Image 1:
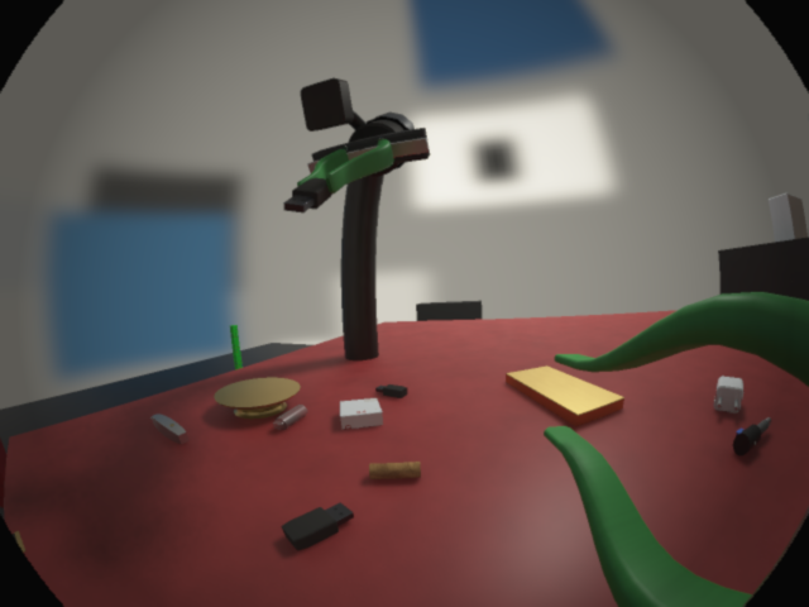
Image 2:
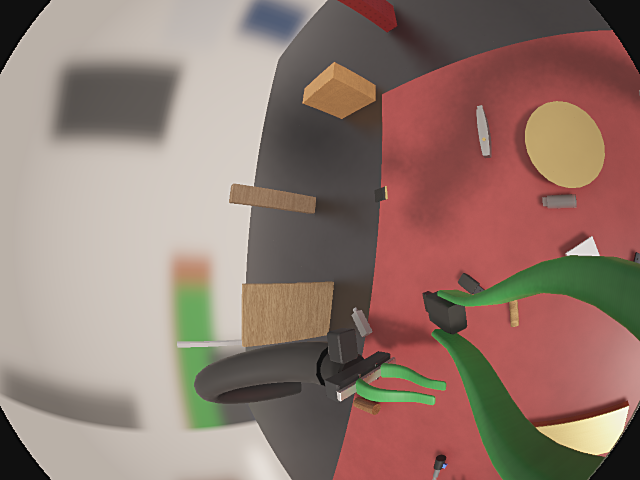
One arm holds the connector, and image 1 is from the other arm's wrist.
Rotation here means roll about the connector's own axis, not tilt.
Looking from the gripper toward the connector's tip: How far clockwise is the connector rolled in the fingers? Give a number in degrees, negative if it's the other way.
-19
